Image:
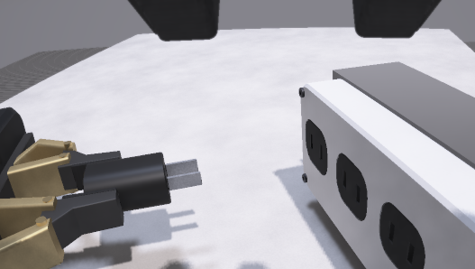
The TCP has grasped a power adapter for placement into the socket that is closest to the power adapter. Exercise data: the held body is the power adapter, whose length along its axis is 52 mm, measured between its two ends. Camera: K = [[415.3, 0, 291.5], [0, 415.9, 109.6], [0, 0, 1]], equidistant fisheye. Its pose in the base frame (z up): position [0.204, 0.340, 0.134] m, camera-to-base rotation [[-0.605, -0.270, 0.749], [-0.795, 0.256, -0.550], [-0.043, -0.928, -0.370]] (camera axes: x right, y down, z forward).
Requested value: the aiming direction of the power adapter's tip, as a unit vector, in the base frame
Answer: [-0.31, -0.95, 0.00]
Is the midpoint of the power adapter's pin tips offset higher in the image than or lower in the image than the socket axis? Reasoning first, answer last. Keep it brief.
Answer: Tip at (199, 171), socket at (315, 146)
Gap along the axis ≈ 57.0 mm
Pushed straight in, it lands at (315, 149)
Its miss has a component of 2.6 px toward the bottom of the picture
Scale that way ≈ 2.06 px/mm
Offset = 2.6 / 2.06 = 1.3 mm
Answer: Lower
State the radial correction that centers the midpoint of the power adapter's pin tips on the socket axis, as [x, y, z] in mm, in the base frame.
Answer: [0.0, 0.0, 1.5]
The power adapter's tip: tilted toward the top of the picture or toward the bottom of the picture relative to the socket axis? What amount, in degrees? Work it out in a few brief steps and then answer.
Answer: Tip at (199, 171)
50 mm back along its center line: (94, 189)
If it were straight, that would be at (94, 188)
The difference has a component of 0.5 px toward the bottom of the picture
At about 2.2 px/mm, that's 0.5 / 2.2 = 0.2 mm
Its tail end leans asin(0.2 / 50) = 0° that way
Answer: 0 deg
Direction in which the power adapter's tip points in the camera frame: [0.94, -0.16, 0.29]
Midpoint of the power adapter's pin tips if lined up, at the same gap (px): (198, 168)
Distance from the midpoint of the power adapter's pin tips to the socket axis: 1.5 mm
